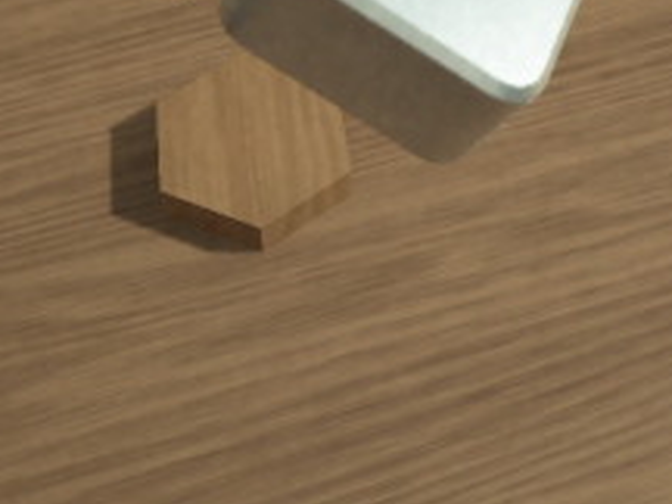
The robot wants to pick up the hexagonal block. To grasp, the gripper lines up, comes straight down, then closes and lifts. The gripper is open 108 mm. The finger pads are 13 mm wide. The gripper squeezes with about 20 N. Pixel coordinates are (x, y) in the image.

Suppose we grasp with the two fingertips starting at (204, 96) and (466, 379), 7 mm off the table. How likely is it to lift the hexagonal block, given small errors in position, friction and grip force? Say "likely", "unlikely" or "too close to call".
unlikely
